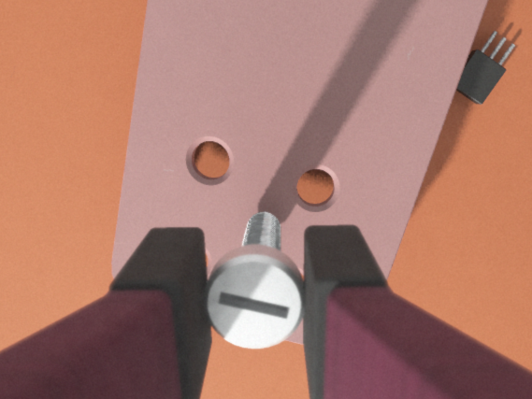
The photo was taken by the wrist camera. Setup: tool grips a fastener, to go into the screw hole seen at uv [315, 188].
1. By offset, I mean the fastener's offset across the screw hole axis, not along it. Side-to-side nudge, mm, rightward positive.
14.7 mm
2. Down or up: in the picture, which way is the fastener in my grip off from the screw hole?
down
